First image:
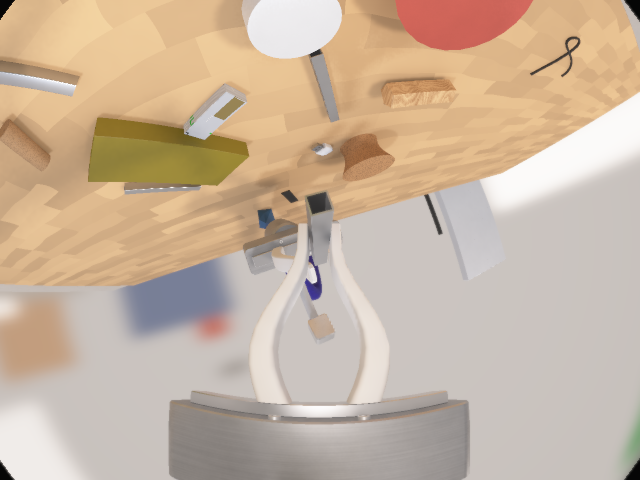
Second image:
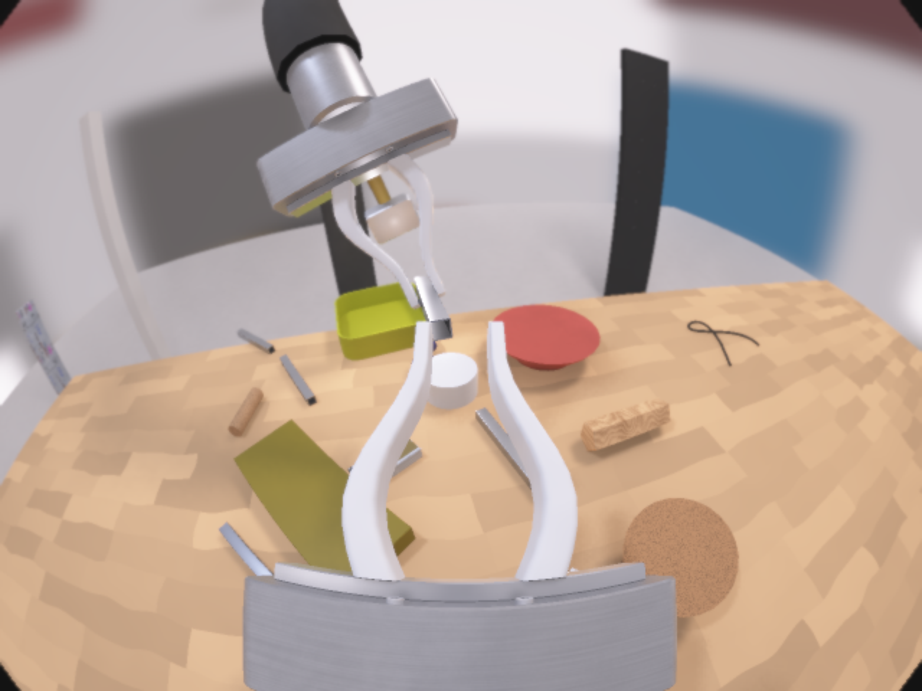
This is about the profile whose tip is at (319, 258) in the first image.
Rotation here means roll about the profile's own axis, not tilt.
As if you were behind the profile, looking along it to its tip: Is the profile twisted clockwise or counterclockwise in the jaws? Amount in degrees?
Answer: 17° counterclockwise
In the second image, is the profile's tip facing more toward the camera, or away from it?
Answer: Toward
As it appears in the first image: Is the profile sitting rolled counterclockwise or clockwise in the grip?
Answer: Counterclockwise
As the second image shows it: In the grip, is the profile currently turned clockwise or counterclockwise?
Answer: Clockwise
